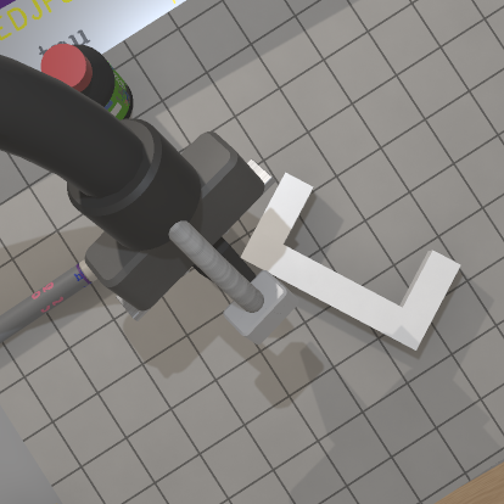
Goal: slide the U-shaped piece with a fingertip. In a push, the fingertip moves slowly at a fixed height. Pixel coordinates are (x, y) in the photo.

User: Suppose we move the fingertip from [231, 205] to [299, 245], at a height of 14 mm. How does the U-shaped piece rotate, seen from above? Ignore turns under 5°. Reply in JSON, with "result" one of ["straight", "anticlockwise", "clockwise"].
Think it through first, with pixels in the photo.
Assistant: In the photo, it goes mostly right.
The center of mass is at [343, 273].
The push's line passes through the center of mass.
Pushing right, through the center of mass, slides it with almost no turn.
Answer: {"result": "straight"}
